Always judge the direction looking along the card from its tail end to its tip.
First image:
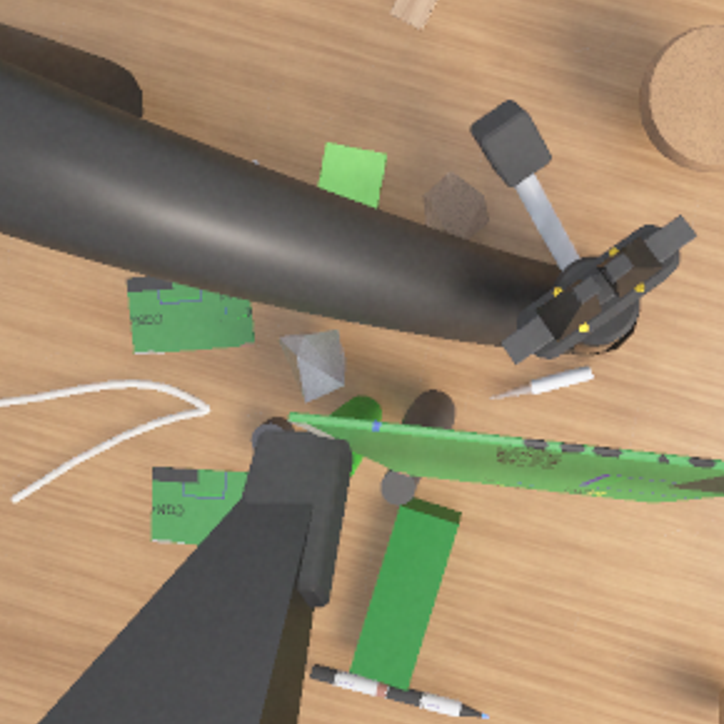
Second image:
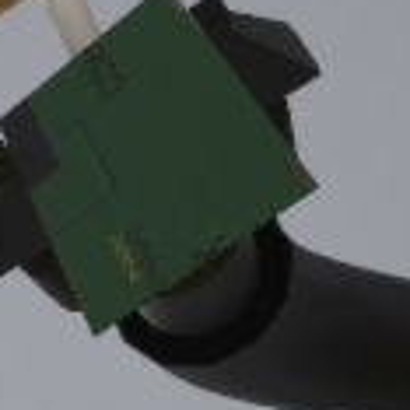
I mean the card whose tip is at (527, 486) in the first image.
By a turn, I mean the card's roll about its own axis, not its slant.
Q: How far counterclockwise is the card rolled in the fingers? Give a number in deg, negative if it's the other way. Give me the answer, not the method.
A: -6
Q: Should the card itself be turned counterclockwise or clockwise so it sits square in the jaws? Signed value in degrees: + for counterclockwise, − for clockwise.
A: 6
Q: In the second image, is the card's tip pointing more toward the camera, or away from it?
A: toward
